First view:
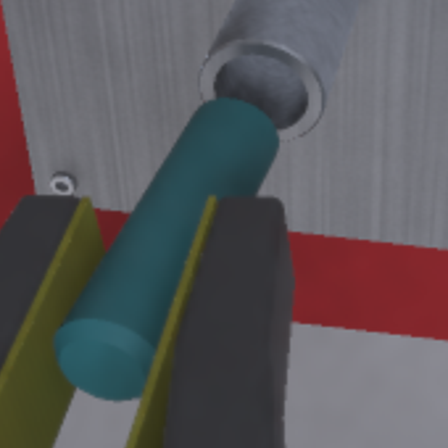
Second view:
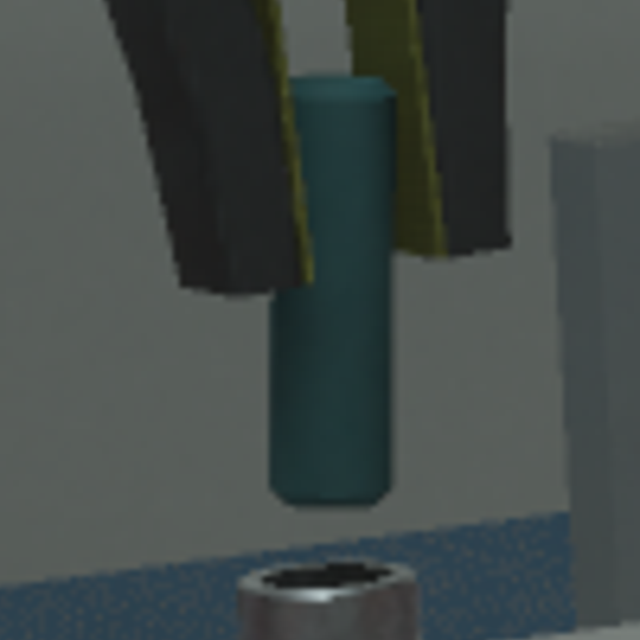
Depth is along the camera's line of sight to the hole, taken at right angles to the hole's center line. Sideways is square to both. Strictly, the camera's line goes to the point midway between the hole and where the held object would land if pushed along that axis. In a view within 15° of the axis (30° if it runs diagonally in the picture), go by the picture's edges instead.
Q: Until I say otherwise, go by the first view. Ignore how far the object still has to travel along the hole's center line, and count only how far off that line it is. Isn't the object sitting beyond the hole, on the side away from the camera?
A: Yes

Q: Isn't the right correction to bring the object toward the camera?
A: Yes

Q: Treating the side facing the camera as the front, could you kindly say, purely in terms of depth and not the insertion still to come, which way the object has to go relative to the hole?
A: Toward the front

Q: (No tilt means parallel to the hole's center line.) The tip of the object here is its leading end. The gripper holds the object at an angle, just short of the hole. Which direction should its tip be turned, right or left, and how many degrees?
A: Left, 4 degrees

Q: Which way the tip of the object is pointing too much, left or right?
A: It points too much to the right.

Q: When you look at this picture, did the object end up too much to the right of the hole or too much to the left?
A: left

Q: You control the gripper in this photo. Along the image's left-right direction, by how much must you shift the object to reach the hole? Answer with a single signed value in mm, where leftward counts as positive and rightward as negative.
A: -0.9 mm

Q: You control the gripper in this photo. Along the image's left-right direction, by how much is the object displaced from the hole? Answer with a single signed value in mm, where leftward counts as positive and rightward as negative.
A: +0.9 mm
